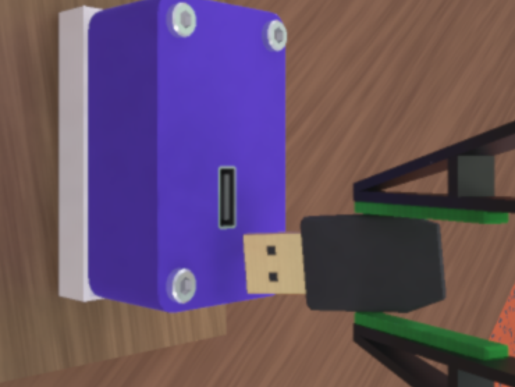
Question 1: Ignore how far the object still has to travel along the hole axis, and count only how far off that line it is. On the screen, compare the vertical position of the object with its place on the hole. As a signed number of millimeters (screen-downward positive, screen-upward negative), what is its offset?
+13.2 mm

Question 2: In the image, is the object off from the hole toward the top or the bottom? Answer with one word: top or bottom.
bottom

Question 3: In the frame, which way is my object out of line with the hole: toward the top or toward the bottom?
bottom

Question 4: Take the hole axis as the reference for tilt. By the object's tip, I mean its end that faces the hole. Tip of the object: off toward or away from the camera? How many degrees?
Toward, 19°

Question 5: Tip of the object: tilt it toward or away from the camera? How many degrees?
Away, 19°

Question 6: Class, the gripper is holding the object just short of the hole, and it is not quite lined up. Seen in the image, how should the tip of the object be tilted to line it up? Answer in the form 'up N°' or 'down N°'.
up 7°

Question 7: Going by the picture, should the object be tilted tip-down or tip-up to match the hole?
tip-up

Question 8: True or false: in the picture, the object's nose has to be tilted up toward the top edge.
True
